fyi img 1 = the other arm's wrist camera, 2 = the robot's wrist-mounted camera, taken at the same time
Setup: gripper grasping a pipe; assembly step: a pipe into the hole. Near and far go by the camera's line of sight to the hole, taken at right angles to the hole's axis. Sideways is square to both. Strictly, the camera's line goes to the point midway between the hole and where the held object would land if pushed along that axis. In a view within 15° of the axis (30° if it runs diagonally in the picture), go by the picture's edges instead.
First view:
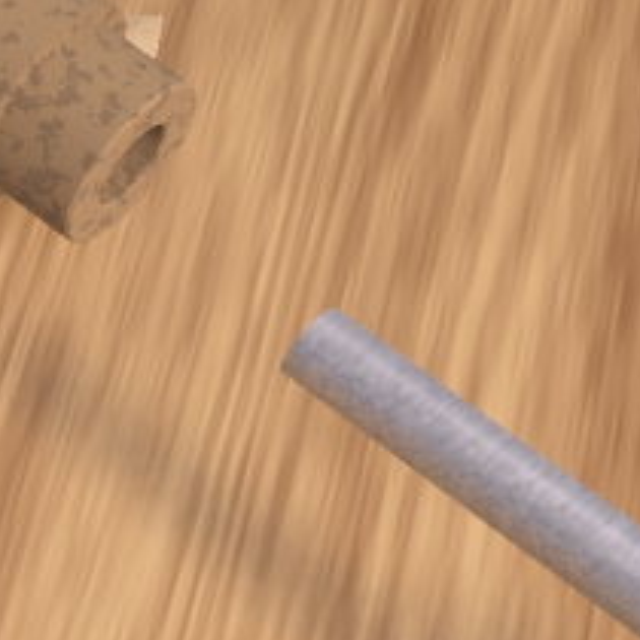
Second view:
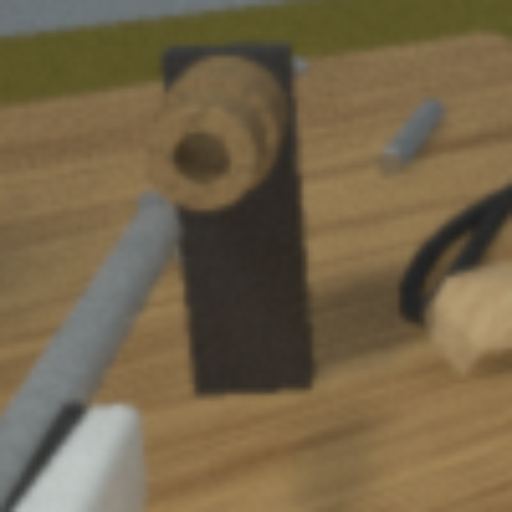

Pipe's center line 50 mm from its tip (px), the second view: [60, 388]
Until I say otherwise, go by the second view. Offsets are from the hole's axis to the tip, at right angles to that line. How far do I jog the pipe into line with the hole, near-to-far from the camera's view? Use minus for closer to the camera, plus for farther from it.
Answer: -4 mm
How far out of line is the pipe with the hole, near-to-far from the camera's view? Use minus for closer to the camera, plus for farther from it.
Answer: +4 mm
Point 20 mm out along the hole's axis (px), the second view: [176, 199]
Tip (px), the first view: [308, 339]
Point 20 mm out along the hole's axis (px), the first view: [282, 274]
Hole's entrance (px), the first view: [133, 166]
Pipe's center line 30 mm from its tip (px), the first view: [555, 520]
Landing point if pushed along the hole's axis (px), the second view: [189, 175]
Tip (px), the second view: [155, 231]
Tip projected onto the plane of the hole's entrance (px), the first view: [112, 196]
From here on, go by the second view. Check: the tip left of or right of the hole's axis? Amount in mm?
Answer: 0 mm
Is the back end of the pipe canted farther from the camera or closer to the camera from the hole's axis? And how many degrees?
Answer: 0°
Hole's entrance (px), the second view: [201, 159]
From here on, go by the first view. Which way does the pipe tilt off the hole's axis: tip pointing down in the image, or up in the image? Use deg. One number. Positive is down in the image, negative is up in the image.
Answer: 0
